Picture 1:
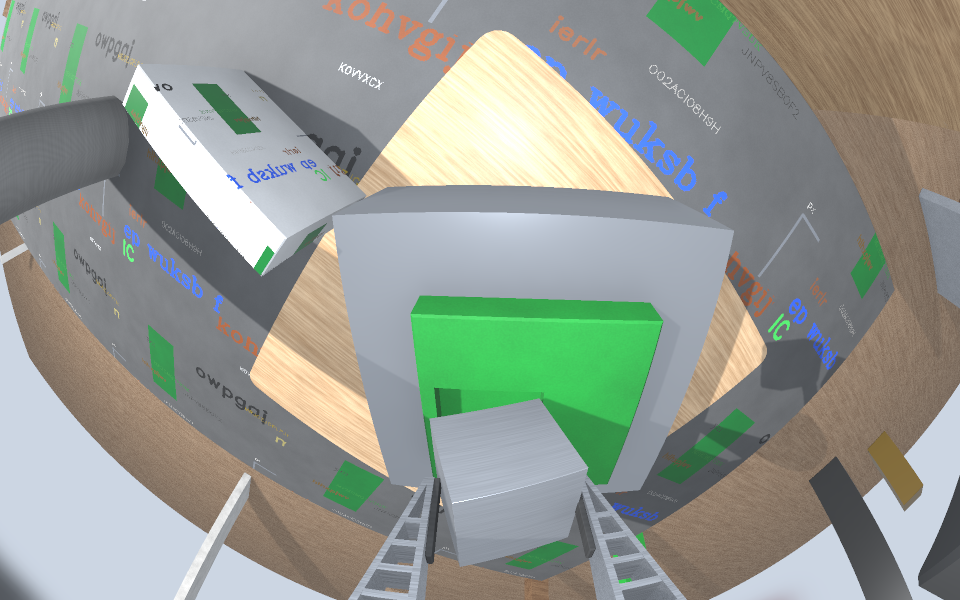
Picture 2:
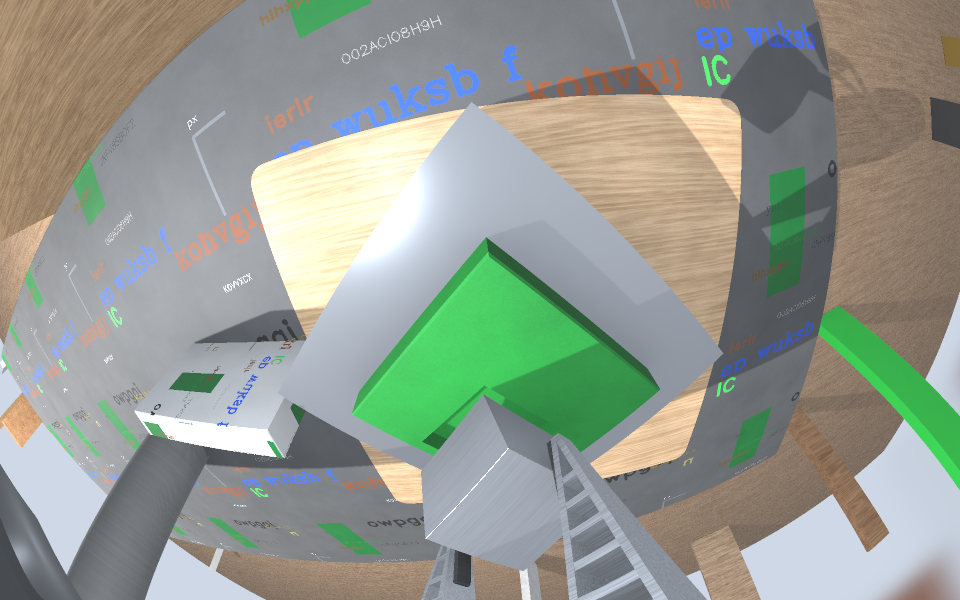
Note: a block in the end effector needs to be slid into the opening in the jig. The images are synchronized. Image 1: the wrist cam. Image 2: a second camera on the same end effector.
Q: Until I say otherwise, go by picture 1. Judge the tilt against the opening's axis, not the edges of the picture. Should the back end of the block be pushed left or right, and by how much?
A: Left, 19.5°
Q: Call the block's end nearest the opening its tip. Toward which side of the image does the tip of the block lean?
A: Left
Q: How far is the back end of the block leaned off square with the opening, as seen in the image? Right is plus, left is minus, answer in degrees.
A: 19.5°
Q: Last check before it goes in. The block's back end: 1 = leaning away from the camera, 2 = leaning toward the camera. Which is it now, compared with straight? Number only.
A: 2
